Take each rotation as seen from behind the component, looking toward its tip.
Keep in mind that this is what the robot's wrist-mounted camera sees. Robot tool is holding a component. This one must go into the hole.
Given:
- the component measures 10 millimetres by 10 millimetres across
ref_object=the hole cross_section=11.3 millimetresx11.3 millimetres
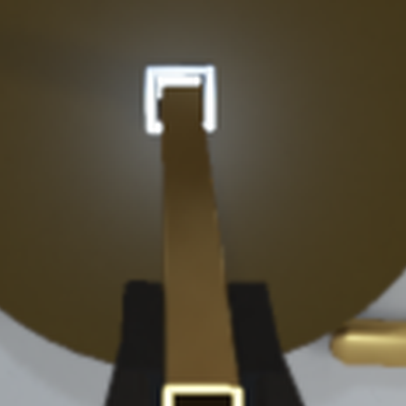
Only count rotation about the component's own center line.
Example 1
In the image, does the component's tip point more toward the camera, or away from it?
Away
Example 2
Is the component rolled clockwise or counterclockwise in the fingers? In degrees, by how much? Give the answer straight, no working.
0°
